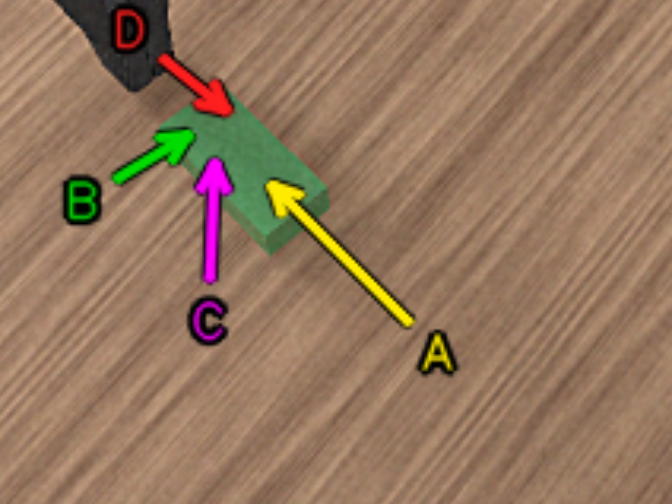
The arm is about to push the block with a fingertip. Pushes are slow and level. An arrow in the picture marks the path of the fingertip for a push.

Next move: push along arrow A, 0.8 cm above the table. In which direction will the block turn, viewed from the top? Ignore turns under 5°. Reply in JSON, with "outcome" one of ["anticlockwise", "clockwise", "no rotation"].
{"outcome": "no rotation"}
